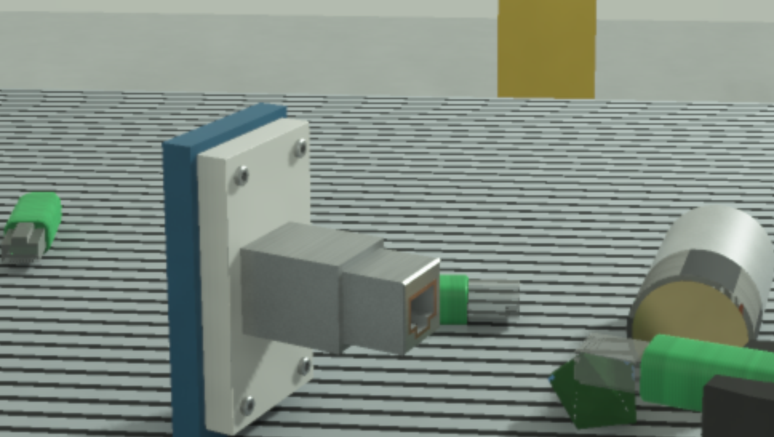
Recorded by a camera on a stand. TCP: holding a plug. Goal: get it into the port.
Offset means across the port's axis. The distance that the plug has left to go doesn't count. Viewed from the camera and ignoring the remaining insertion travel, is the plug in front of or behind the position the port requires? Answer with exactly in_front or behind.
behind
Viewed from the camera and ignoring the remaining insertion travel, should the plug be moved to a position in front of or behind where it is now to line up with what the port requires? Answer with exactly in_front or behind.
in_front
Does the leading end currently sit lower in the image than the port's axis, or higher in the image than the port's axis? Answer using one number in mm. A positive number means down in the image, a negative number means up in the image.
3.9
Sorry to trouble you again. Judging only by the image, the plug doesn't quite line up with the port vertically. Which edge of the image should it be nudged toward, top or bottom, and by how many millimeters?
Top, 3.9 mm
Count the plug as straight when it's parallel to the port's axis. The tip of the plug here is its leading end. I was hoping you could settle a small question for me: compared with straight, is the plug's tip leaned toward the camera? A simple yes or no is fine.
Yes
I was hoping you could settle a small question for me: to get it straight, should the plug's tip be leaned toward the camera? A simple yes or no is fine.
No
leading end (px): (582, 355)
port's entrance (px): (422, 306)
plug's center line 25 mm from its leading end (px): (694, 374)
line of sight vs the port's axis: 65.0 degrees
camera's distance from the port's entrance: 37.4 cm
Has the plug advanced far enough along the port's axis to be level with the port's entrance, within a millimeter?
no
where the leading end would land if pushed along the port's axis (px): (422, 324)
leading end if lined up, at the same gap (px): (582, 337)
